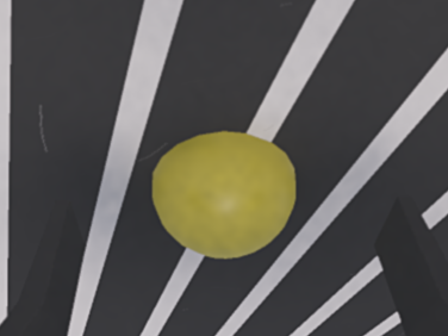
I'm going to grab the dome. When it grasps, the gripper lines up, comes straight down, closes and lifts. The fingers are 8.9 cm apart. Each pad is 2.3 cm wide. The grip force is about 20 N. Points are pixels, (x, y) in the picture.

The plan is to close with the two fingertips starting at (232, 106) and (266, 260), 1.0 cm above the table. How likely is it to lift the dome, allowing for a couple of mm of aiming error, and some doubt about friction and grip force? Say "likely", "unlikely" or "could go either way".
likely
